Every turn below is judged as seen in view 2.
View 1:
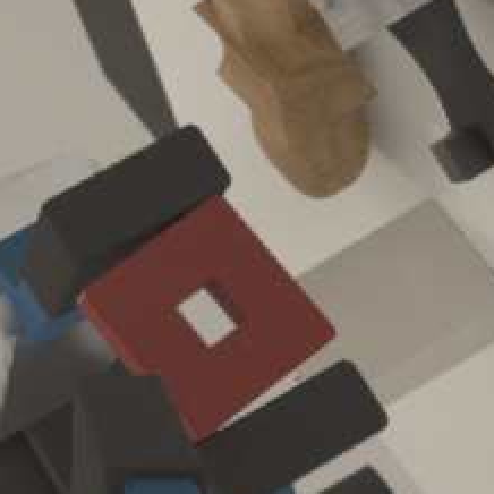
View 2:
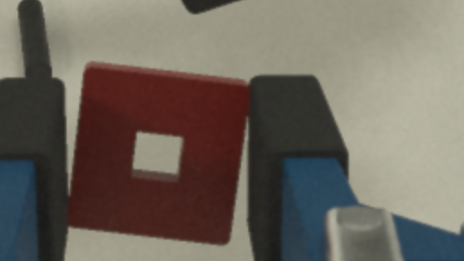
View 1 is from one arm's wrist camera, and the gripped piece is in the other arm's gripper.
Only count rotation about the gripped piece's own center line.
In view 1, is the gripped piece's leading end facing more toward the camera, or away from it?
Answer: Toward

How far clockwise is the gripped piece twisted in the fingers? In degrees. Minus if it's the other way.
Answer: 8

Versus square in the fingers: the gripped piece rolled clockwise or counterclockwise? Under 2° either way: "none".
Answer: Clockwise
